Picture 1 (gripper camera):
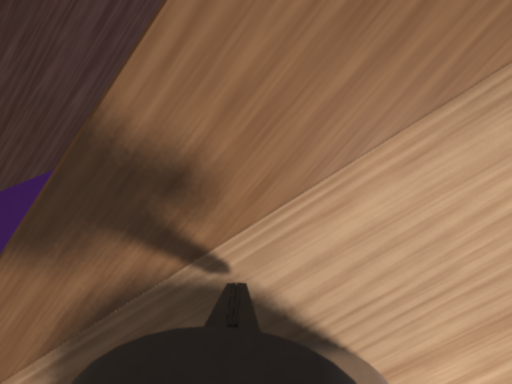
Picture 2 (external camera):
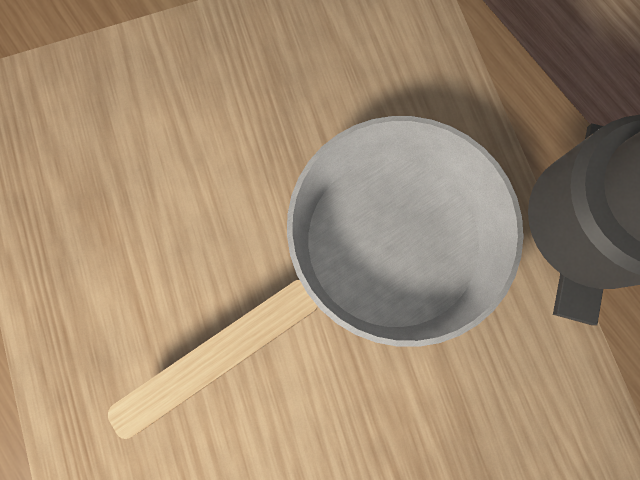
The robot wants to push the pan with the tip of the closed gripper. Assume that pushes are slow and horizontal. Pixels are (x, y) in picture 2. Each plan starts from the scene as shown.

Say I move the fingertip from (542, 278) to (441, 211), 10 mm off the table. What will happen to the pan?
It slides, and turns counterclockwise by about 15° (seen from above).

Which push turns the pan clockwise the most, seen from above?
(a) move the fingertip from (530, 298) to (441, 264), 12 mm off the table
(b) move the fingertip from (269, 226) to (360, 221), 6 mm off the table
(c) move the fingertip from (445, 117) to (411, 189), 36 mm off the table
(b)

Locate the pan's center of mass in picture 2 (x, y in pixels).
(385, 244)

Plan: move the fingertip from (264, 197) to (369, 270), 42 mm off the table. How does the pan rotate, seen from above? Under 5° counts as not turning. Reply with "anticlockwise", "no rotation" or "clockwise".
anticlockwise

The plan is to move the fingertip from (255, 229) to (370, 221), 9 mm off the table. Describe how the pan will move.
It slides, and turns clockwise by about 15° (seen from above).

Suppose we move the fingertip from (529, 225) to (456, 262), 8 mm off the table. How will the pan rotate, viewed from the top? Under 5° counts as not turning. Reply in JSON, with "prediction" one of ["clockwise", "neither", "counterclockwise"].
{"prediction": "clockwise"}
